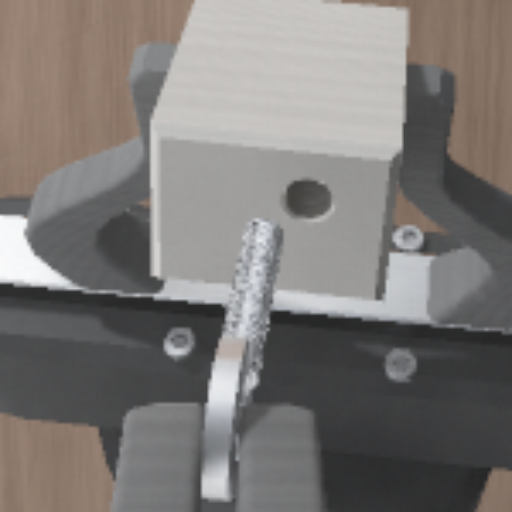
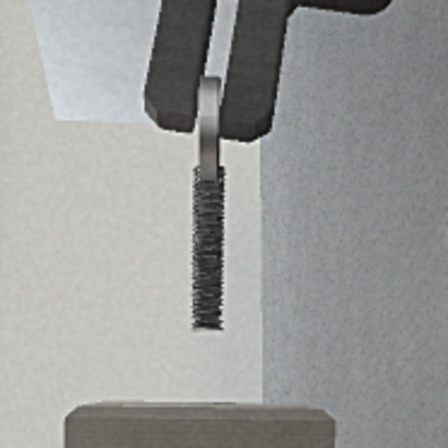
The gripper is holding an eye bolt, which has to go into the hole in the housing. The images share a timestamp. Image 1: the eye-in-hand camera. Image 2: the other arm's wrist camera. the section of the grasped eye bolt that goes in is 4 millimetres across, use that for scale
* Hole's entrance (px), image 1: (308,201)
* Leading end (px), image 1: (264,233)
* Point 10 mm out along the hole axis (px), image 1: (298,264)
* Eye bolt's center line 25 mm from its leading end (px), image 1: (225,431)
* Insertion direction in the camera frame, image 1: [0.09, -0.52, 0.85]
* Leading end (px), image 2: (206,330)
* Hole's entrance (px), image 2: (238,404)
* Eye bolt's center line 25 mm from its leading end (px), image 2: (210,119)
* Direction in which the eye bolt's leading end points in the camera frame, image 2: [-0.01, 1.00, -0.06]
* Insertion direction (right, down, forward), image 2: [-0.01, 1.00, -0.06]
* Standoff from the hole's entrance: 8 mm
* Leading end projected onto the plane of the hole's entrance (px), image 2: (205,403)
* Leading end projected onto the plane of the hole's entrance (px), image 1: (274,181)

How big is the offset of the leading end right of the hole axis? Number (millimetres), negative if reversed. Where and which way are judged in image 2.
-4

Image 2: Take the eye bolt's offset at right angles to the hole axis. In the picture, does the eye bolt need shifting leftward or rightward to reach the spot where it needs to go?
It needs shifting rightward.

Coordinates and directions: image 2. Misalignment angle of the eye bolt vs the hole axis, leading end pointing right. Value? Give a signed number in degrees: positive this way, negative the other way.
0.0

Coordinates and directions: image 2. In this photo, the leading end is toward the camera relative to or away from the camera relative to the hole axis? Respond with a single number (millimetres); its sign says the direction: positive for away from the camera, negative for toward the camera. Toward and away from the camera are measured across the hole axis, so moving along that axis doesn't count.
2

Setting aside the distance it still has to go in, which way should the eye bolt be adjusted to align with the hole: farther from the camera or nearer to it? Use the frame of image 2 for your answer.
Nearer

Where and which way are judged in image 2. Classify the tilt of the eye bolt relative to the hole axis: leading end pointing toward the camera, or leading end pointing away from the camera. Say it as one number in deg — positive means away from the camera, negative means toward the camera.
0.0
